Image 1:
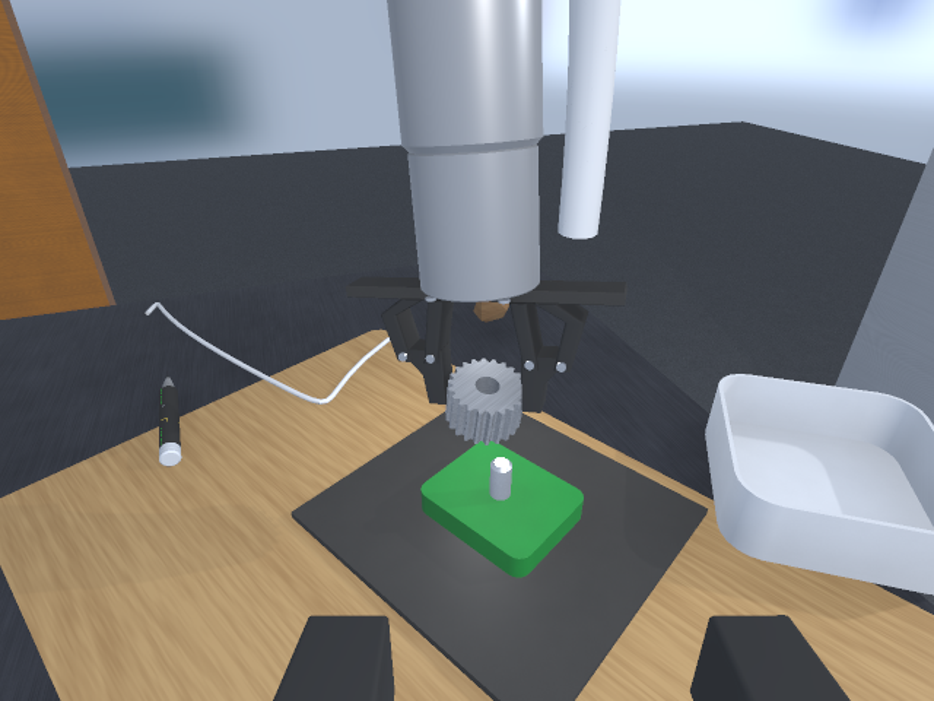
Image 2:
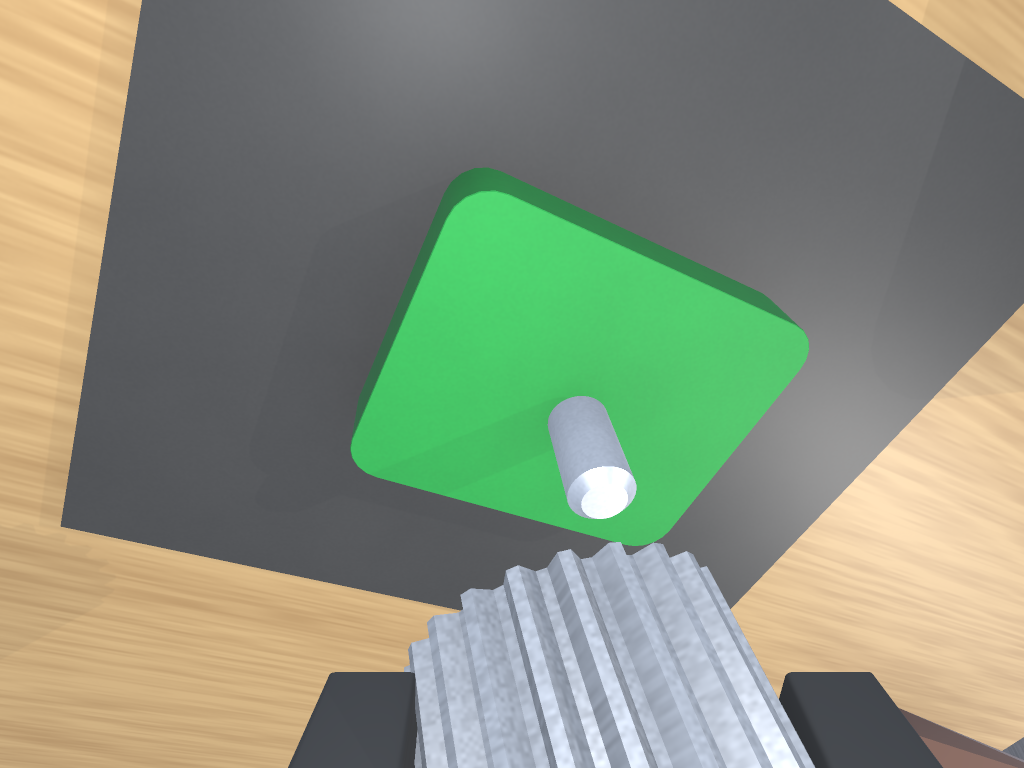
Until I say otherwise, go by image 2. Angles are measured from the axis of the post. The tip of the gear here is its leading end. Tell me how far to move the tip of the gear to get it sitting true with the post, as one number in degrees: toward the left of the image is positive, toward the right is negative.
-5°
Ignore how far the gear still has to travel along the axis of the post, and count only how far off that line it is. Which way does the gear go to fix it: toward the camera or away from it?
Away from the camera, 6 mm.
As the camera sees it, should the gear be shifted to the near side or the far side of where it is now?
the far side
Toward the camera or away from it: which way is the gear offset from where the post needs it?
Toward
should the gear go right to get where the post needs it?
yes
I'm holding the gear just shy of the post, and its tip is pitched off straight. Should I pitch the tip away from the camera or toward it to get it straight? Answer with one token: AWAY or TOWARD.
AWAY
